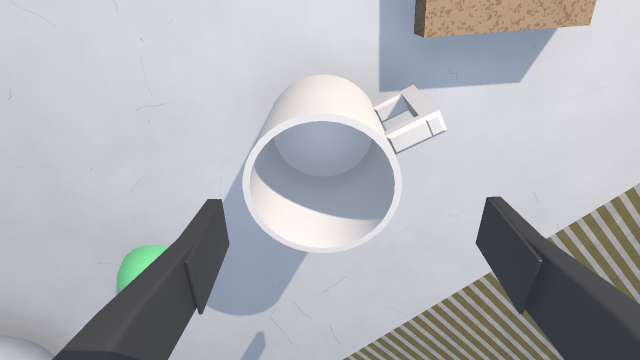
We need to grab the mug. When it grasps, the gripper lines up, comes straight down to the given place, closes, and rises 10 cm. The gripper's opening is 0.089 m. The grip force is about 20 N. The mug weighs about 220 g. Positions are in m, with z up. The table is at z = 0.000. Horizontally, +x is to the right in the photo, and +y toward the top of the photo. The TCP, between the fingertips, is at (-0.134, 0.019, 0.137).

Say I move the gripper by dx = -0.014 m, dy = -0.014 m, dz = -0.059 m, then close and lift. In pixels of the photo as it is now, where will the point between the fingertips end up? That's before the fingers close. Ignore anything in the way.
(317, 178)

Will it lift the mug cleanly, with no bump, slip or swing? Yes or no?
Yes

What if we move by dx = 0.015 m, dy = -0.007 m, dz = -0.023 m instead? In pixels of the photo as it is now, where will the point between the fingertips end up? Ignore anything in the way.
(384, 205)

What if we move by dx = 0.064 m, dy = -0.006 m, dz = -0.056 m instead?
(471, 167)

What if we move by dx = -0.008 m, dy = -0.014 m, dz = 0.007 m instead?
(329, 266)

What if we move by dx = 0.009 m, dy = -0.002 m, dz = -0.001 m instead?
(376, 224)
